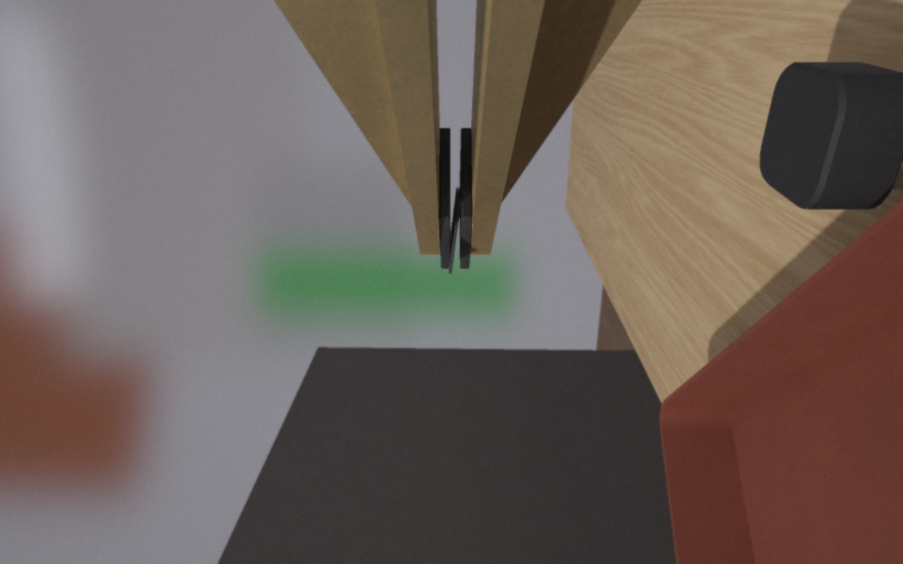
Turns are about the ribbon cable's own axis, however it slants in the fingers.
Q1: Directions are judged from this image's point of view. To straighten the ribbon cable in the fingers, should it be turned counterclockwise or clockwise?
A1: Counterclockwise
